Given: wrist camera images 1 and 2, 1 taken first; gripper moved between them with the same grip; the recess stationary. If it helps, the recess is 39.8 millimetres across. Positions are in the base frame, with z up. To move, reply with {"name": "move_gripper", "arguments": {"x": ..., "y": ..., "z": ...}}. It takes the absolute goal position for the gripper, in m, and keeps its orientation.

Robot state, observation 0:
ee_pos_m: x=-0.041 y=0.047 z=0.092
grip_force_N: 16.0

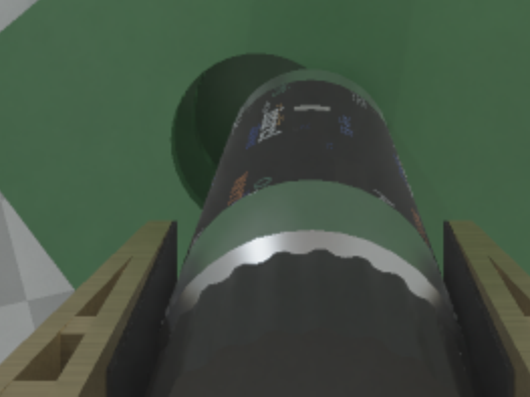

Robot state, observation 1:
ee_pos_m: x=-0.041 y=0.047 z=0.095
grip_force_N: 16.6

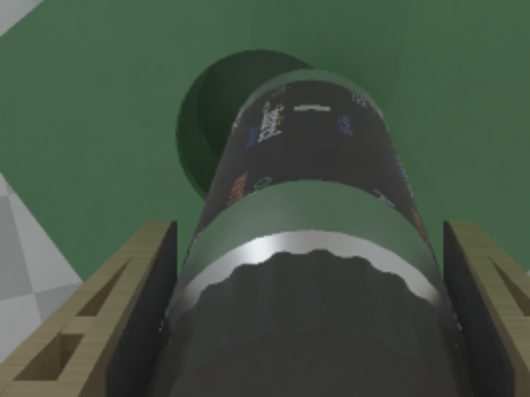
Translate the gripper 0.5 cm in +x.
{"name": "move_gripper", "arguments": {"x": -0.036, "y": 0.047, "z": 0.095}}
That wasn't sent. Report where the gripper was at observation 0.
x=-0.041 y=0.047 z=0.092
